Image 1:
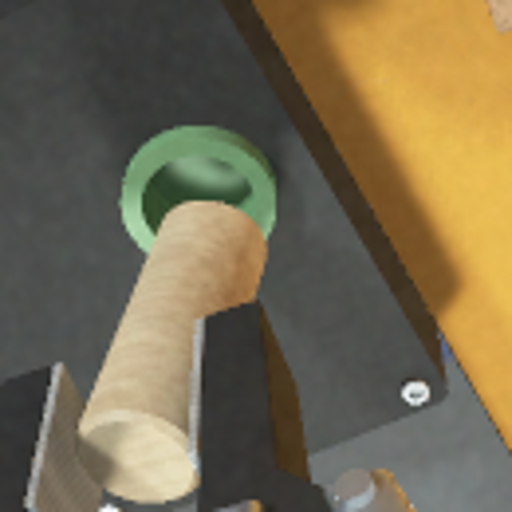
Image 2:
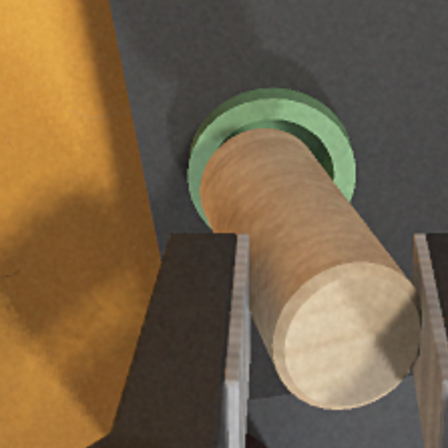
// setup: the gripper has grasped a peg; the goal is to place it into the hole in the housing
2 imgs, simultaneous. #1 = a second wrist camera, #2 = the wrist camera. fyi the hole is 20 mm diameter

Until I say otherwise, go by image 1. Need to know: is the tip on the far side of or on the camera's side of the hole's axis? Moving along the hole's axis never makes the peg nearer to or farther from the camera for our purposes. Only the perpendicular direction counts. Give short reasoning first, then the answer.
Image 1: tip at [214, 239], hole at [198, 206]
Image 2: tip at [258, 183], hole at [272, 176]
Let g be the gap along the axis, d the offset away from image 1's camera, and s the offset to the right in image 1
s ≈ 3.3 mm
In image 1 it looks 5.3 mm out along the axis: 0.52 g + 0.85 d - 0.01 s = 5.3
In image 2 it looks 0.9 mm out along the axis: 0.44 g - 0.78 d - 0.44 s = 0.9
Solving: g = 7.9 mm, d = 1.4 mm
Final answer: far side
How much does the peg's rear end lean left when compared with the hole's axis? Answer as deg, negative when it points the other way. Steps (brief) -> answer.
Tip at [214, 239]
30 mm back along its center line: [169, 368]
If it were straight, that would be at [202, 349]
The difference has a component of 31.4 px left
At about 6.71 px/mm, that's 31.4 / 6.71 = 4.7 mm
Its rear end leans asin(4.7 / 30) = 9° that way, so its tip points right
Final answer: 9
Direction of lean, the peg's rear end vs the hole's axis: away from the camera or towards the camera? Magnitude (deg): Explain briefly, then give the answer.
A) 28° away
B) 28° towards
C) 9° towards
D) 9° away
Tip at [214, 239]
30 mm back along its center line: [169, 368]
If it were straight, that would be at [202, 349]
The difference has a component of 25.3 px away from the camera
At about 5.4 px/mm, that's 25.3 / 5.4 = 4.7 mm
Its rear end leans asin(4.7 / 30) = 9° that way, so its tip points towards the camera
Final answer: D
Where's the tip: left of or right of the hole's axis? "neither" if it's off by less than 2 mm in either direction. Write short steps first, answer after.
Tip at [214, 239], hole at [198, 206]
Gap along the axis ≈ 7.8 mm
Pushed straight in, it lands at [216, 215]
Its miss has a component of 19.0 px right
Scale that way ≈ 5.76 px/mm
Offset = 19.0 / 5.76 = 3.3 mm
Final answer: right
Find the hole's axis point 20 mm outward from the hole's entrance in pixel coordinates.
[190, 271]
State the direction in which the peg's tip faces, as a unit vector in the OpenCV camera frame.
[0.16, -0.55, 0.82]
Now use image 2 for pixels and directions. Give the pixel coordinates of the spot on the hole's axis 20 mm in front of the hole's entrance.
[276, 238]
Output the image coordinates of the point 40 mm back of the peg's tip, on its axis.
[333, 307]
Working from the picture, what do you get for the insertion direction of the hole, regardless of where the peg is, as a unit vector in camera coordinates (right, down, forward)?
[-0.05, -0.30, 0.95]
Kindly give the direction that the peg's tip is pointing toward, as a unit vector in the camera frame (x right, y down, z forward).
[-0.25, -0.22, 0.94]
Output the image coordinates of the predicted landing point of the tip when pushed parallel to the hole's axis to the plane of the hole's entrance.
[257, 161]
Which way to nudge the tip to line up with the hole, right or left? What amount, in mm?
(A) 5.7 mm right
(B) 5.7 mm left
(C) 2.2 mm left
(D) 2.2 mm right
D
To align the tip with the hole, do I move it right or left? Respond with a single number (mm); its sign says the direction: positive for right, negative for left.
2.2
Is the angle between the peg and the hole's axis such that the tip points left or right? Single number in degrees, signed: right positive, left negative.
-12
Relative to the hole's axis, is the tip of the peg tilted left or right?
left
